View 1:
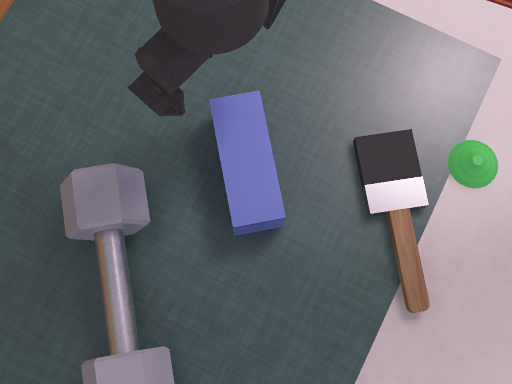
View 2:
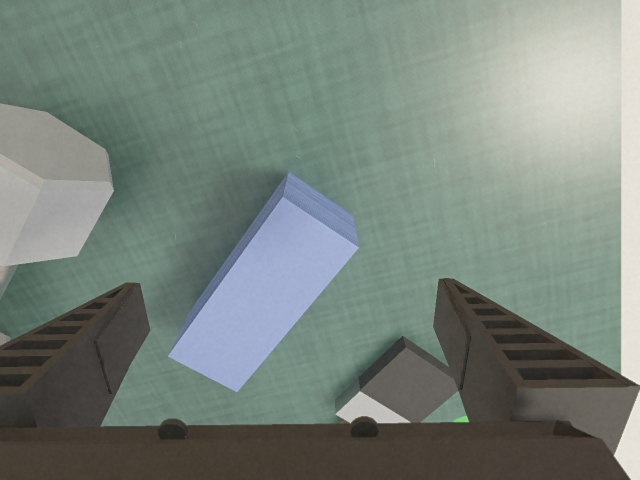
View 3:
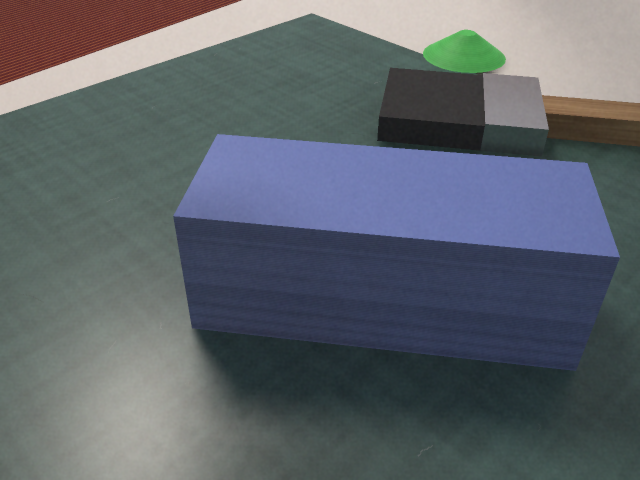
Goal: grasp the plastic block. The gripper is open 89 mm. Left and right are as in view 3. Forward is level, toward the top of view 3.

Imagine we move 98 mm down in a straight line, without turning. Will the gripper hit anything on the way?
No
